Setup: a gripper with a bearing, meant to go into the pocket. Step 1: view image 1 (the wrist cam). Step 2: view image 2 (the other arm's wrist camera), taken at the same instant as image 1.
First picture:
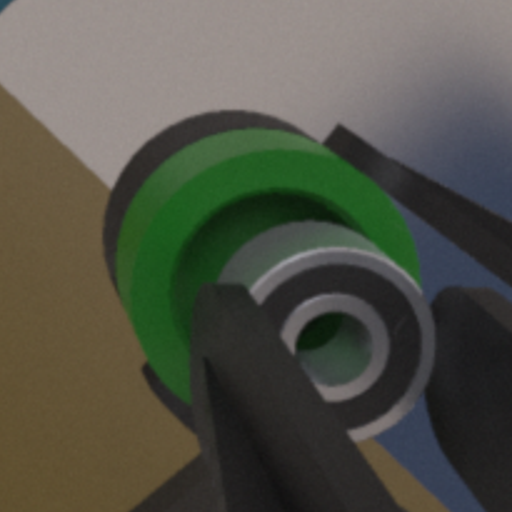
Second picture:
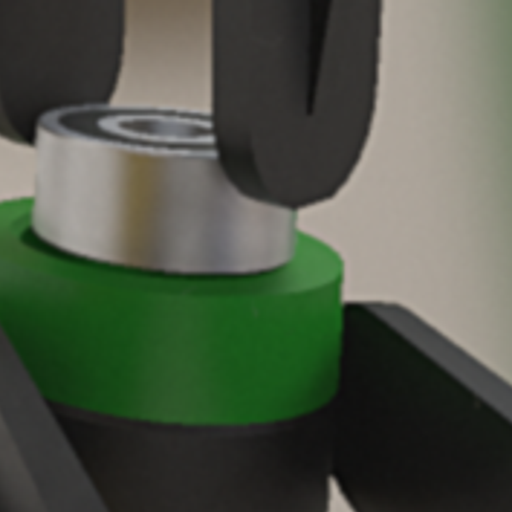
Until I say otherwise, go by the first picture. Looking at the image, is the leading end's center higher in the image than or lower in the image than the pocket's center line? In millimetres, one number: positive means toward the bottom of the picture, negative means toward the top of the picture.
2
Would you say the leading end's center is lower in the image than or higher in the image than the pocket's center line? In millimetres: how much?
2 mm lower
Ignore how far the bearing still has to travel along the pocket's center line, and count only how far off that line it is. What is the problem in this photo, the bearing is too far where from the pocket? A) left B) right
B
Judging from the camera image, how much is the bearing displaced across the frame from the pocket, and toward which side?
3 mm toward the right
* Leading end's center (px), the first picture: [306, 315]
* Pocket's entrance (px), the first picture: [275, 291]
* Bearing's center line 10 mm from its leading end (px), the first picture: [333, 348]
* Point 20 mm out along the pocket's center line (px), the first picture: [329, 357]
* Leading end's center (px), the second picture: [160, 234]
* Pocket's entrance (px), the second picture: [145, 239]
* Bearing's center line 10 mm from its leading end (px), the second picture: [166, 129]
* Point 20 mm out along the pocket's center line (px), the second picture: [155, 33]
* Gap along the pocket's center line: 2 mm
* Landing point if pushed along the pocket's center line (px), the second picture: [159, 251]
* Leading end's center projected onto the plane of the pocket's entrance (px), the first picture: [302, 311]
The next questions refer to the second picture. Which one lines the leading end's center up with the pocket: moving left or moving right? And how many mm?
1 mm left
